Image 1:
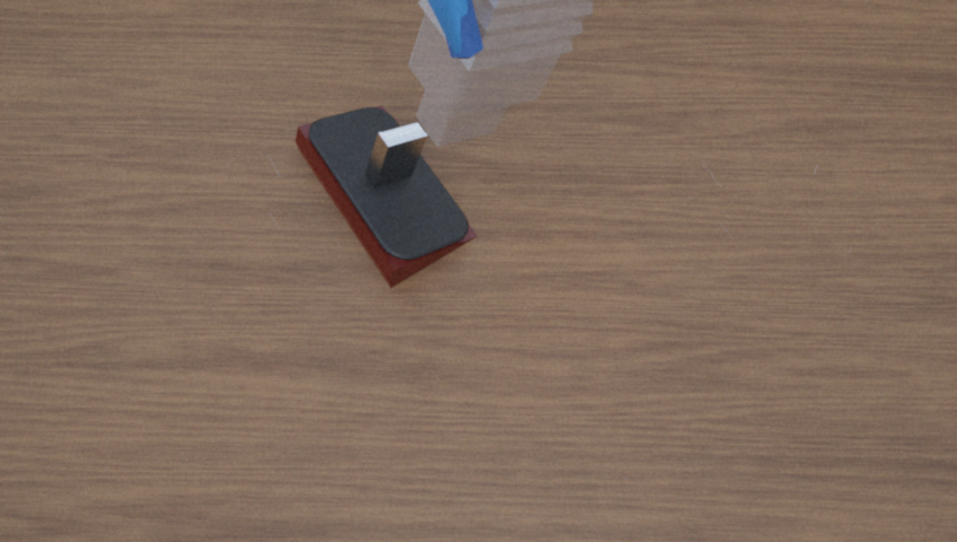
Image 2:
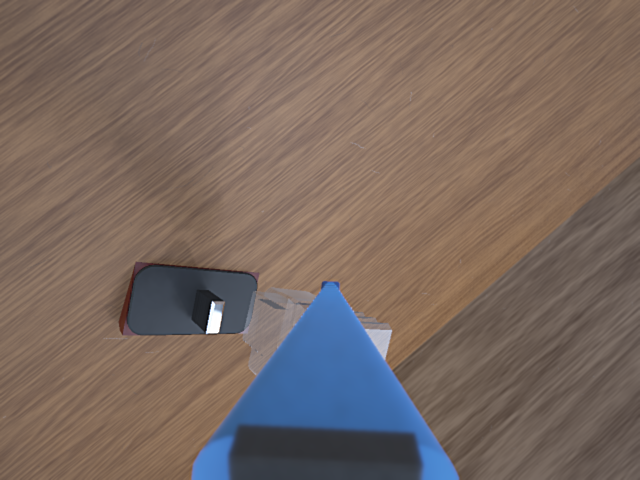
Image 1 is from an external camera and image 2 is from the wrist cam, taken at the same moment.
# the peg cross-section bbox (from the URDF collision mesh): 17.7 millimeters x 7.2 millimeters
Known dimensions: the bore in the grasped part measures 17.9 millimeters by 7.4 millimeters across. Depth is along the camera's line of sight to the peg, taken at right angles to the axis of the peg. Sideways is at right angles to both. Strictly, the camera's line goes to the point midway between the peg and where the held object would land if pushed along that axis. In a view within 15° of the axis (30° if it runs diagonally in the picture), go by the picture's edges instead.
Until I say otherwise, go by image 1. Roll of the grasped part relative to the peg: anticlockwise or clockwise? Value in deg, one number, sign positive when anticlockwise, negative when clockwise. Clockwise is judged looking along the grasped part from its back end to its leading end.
-2
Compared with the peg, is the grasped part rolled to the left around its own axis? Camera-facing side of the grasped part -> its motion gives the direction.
Yes
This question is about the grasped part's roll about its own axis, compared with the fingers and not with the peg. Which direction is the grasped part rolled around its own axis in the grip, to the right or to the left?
Left
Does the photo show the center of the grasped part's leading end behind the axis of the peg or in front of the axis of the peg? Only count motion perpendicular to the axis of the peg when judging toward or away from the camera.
In front
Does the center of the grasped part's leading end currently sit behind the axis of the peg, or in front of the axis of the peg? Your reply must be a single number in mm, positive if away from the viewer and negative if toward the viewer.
-5
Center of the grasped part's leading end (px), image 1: [456, 124]
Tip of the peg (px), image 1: [404, 131]
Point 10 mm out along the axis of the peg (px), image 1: [410, 112]
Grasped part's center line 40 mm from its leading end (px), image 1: [495, 33]
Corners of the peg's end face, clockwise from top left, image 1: [383, 131], [417, 122], [424, 131], [390, 141]
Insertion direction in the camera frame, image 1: [-0.32, 0.54, 0.78]
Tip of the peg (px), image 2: [216, 318]
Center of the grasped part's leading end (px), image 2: [260, 316]
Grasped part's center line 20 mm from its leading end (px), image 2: [279, 329]
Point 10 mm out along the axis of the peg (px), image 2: [223, 324]
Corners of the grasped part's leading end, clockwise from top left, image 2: [252, 290], [278, 293], [267, 340], [241, 340]
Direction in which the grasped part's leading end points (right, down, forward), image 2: [-0.59, -0.15, 0.79]
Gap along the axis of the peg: 18 mm
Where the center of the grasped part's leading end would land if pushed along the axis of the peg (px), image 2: [245, 306]
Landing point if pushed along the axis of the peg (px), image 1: [441, 157]
